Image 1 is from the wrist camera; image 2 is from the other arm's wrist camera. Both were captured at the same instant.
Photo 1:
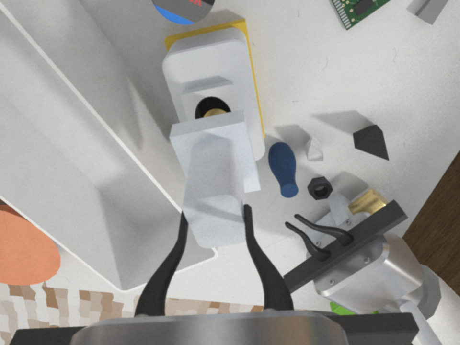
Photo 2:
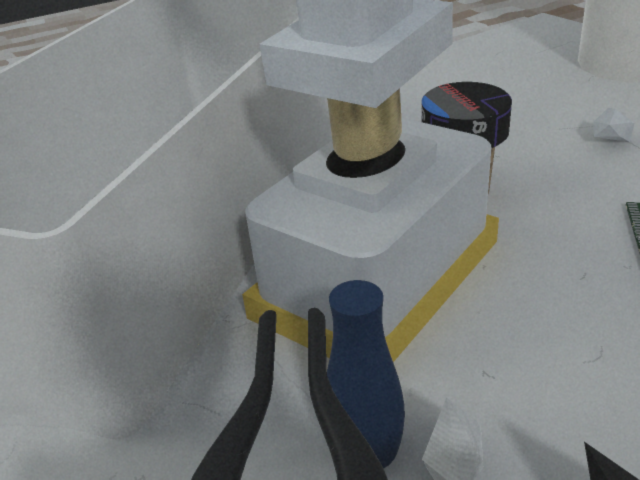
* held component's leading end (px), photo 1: (218, 127)
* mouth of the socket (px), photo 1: (214, 119)
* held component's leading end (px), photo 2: (368, 140)
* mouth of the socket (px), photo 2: (365, 155)
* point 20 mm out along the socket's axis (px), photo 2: (363, 100)
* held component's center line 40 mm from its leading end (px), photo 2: (357, 22)
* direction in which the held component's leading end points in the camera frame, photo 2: [0.12, 0.78, 0.61]
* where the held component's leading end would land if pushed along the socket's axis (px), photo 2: (368, 160)
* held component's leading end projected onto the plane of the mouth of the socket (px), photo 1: (219, 122)

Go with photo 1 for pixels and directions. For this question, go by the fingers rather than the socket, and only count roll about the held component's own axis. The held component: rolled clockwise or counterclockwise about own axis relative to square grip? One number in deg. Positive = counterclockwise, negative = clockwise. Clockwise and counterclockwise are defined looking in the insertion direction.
10

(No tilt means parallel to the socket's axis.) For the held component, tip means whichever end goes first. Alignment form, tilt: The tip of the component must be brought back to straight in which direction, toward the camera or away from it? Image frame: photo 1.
The tip must be brought back 4° away from the camera.

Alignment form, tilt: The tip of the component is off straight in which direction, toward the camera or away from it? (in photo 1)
The tip is off straight by 4° toward the camera.

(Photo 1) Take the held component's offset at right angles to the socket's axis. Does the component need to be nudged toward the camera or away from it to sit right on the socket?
Toward it

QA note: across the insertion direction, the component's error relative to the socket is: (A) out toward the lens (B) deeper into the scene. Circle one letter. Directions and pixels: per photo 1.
B

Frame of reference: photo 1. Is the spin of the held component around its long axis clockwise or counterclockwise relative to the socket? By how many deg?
counterclockwise, 1 degree

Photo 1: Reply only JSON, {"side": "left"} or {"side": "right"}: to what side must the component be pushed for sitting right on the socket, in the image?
{"side": "left"}

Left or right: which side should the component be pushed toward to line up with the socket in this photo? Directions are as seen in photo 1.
left

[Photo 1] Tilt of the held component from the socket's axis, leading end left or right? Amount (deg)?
left, 1 degree

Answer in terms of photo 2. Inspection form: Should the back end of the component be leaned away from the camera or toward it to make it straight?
The back end should be leaned 3° away from the camera.

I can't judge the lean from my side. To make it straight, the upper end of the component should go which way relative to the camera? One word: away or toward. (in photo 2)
away

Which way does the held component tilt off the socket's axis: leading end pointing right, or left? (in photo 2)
right

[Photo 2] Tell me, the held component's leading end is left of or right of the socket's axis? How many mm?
right, 0.9 mm
